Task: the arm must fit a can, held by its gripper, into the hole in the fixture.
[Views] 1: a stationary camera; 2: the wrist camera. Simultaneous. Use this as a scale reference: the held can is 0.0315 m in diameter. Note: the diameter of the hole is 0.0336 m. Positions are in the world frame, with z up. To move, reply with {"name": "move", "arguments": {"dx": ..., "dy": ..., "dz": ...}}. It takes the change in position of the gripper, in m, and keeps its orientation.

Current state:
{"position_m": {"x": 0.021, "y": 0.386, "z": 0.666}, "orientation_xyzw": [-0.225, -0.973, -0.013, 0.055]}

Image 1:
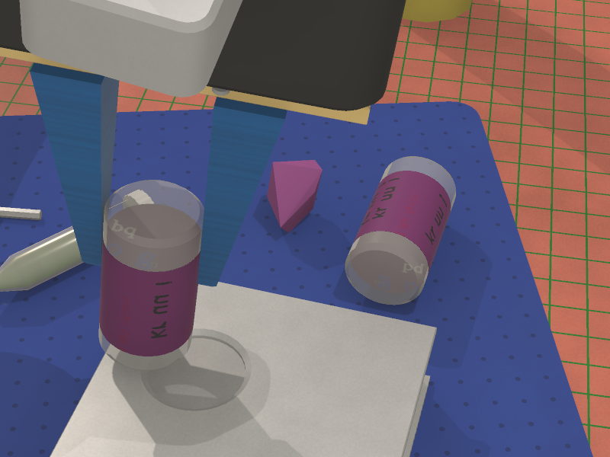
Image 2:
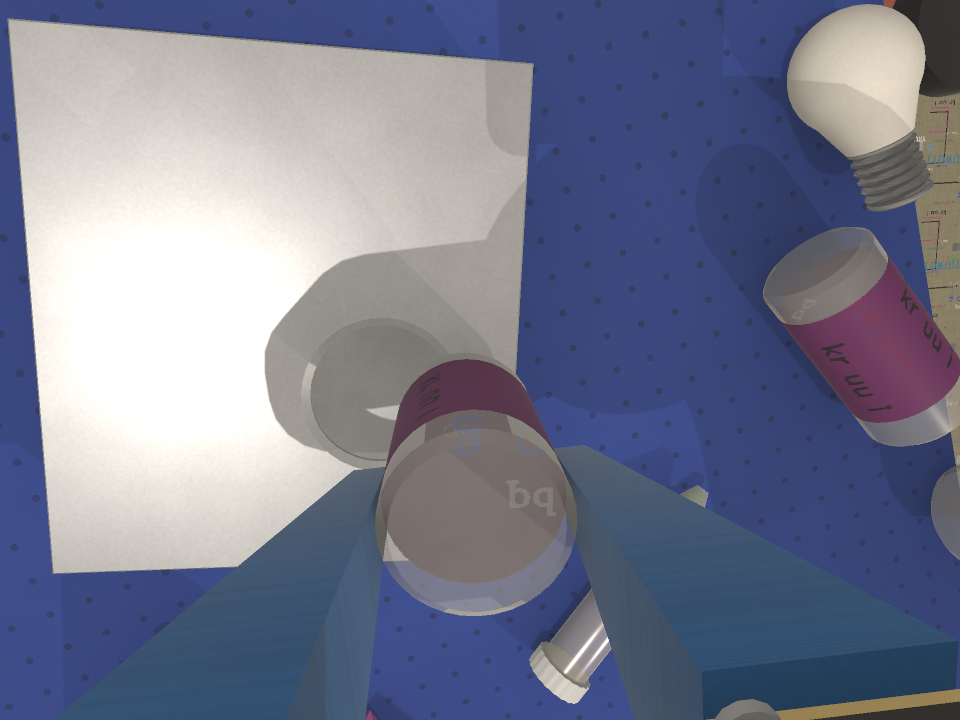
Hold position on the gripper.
{"name": "move", "arguments": {"dx": 0.000, "dy": 0.000, "dz": 0.000}}
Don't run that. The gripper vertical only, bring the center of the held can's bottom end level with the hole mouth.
{"name": "move", "arguments": {"dx": 0.000, "dy": 0.000, "dz": -0.005}}
